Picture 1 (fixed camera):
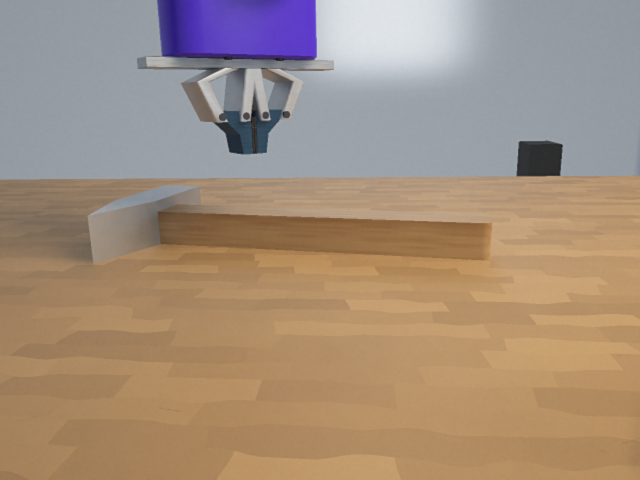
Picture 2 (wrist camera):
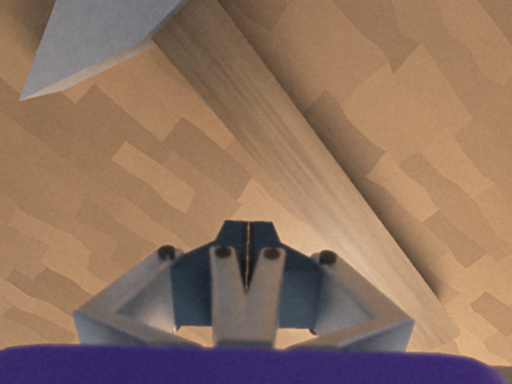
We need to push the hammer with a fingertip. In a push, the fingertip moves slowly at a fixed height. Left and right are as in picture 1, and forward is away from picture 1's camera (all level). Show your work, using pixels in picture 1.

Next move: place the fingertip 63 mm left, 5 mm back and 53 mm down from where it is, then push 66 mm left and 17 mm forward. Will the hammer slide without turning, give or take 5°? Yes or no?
Center of mass: (169, 217)
Path: (153, 238) to (62, 234)
Looking along the push, its line passes 51 mm left of the center of mass.
Pushing on the left turns it clockwise.
Answer: No
